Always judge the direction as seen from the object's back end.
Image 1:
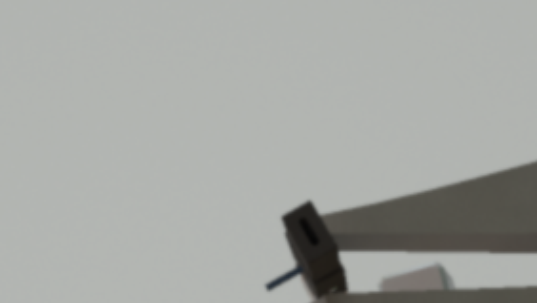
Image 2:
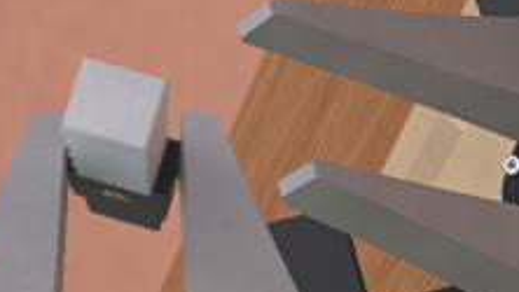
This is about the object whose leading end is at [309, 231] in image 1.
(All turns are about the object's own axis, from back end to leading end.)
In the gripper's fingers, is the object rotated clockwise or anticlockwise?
clockwise

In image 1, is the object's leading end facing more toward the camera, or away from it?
toward
